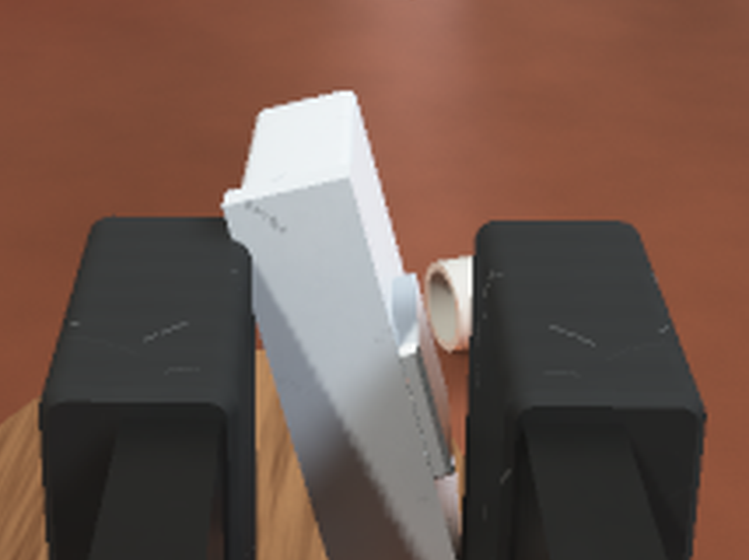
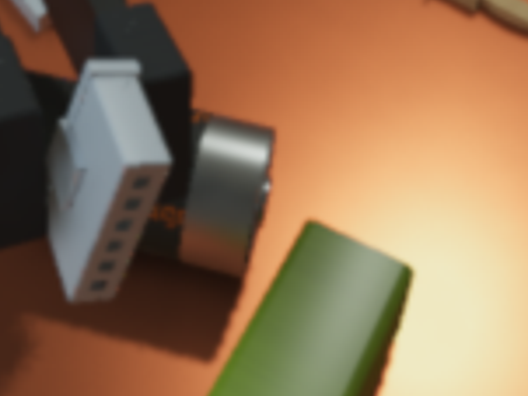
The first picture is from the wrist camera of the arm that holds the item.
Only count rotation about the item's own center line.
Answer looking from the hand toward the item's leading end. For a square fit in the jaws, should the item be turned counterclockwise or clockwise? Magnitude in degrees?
Clockwise, 15°

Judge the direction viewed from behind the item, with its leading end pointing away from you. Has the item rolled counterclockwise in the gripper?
Yes

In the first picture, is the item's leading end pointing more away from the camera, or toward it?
Away

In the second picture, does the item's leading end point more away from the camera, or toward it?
Toward
